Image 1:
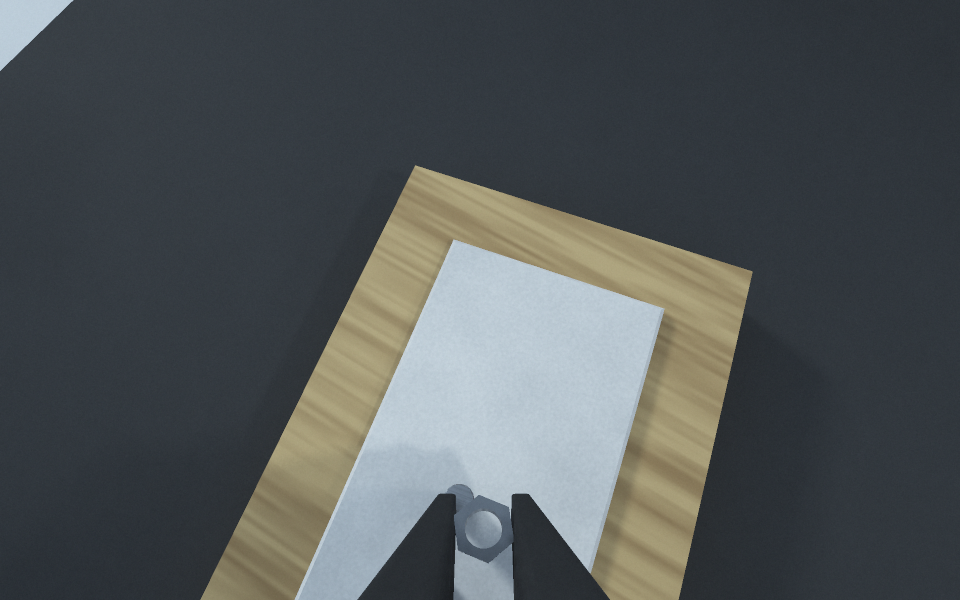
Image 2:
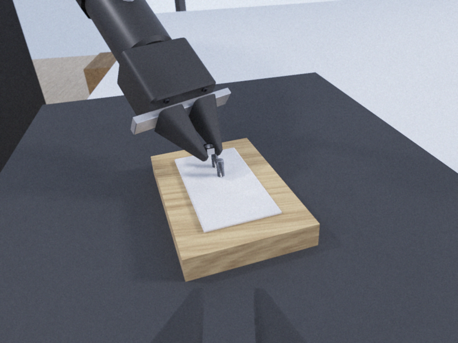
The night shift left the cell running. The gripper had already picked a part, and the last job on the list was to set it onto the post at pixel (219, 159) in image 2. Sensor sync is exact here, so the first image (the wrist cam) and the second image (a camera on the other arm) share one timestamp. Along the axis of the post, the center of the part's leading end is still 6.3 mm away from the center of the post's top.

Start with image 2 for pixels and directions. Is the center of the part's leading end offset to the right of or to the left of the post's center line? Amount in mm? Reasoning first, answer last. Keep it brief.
Bottom at [209, 152], post at [219, 159]
Gap along the axis ≈ 6.3 mm
Pushed straight on, it lands at [210, 159]
Its miss has a component of 9.4 px to the left
Scale that way ≈ 1.3 px/mm
Offset = 9.4 / 1.3 = 7.2 mm
So: 7.2 mm left
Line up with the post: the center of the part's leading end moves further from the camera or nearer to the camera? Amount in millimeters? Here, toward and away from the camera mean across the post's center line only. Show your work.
Bottom at [209, 152], post at [219, 159]
Gap along the axis ≈ 6.3 mm
Pushed straight on, it lands at [210, 159]
Its miss has a component of 1.4 px further from the camera
Scale that way ≈ 0.63 px/mm
Offset = 1.4 / 0.63 = 2.2 mm
So: 2.2 mm nearer
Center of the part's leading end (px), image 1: [483, 530]
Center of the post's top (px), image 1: [458, 499]
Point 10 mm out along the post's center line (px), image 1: [456, 493]
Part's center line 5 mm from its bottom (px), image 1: [483, 528]
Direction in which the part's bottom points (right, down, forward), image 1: [0.00, 0.40, 0.92]
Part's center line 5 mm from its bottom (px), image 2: [209, 146]
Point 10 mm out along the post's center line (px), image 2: [218, 148]
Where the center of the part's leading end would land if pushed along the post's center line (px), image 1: [483, 532]
